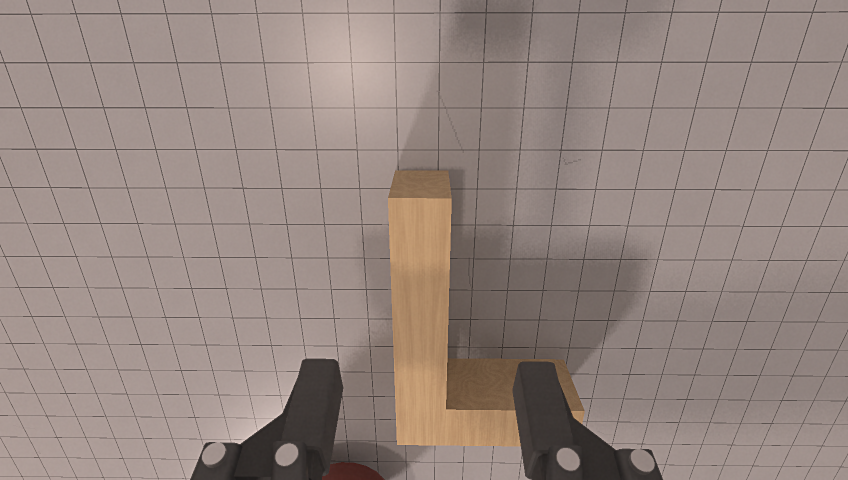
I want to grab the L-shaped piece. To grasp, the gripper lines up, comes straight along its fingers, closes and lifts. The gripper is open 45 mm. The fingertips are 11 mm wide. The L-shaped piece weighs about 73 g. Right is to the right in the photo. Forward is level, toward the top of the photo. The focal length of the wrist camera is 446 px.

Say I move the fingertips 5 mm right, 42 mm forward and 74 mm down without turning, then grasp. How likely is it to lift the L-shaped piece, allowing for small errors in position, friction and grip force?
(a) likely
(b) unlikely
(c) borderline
c
